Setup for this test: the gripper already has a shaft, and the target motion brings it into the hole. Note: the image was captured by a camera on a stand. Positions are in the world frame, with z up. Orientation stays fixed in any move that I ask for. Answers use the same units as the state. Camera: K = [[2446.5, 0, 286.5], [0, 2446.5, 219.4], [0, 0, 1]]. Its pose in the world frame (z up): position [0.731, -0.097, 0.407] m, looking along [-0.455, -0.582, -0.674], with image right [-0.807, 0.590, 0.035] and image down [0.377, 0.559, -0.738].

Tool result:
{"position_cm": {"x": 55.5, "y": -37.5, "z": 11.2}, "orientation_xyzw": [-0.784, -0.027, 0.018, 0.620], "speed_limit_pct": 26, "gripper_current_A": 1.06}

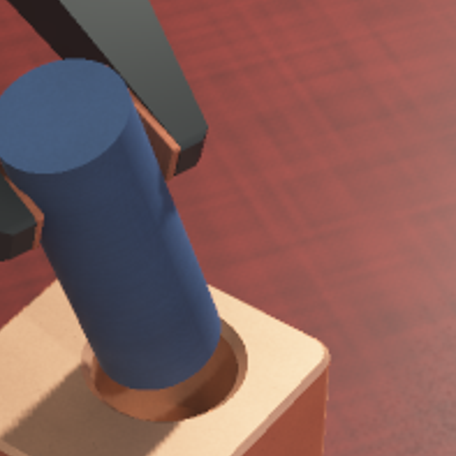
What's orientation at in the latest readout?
[-0.784, -0.027, 0.018, 0.620]
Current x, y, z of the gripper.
{"x": 55.5, "y": -37.5, "z": 11.2}
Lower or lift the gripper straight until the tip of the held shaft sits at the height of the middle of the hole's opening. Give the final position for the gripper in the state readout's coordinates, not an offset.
{"x": 55.5, "y": -37.5, "z": 10.5}
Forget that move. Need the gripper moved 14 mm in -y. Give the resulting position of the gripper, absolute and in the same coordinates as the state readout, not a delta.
{"x": 55.5, "y": -38.9, "z": 11.2}
